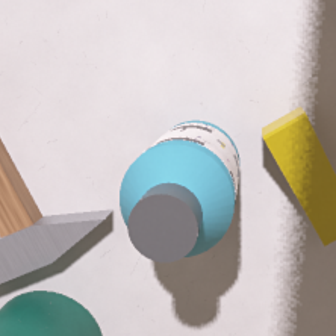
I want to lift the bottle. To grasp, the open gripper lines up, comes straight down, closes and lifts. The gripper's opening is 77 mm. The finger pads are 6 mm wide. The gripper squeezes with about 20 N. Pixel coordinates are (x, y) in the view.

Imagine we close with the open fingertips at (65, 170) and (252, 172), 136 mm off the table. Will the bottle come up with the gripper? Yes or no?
No
